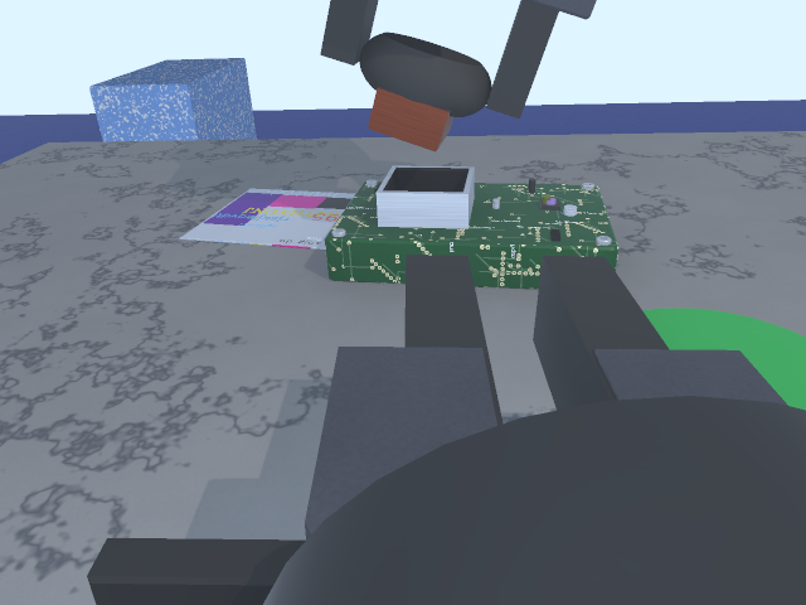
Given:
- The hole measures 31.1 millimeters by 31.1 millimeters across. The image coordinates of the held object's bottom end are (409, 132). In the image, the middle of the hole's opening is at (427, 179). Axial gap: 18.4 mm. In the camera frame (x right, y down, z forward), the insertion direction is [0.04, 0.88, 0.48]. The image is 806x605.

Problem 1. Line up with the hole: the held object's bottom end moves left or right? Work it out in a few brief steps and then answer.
Lower end at (409, 132), hole at (427, 179)
Gap along the axis ≈ 18.4 mm
Pushed straight in, it lands at (410, 174)
Its miss has a component of 16.7 px left
Scale that way ≈ 2.31 px/mm
Offset = 16.7 / 2.31 = 7.2 mm
So: right
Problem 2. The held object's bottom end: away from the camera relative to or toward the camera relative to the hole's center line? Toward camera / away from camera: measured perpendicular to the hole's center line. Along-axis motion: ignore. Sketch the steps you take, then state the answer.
Lower end at (409, 132), hole at (427, 179)
Gap along the axis ≈ 18.4 mm
Pushed straight in, it lands at (410, 174)
Its miss has a component of 5.0 px away from the camera
Scale that way ≈ 0.7 px/mm
Offset = 5.0 / 0.7 = 7.1 mm
So: away
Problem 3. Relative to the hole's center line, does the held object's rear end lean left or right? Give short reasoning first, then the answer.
Lower end at (409, 132)
30 mm back along its center line: (429, 60)
If it were straight, that would be at (407, 56)
The difference has a component of 22.1 px right
At about 2.5 px/mm, that's 22.1 / 2.5 = 8.8 mm
Its rear end leans asin(8.8 / 30) = 17° that way, so its lower end points left
So: right
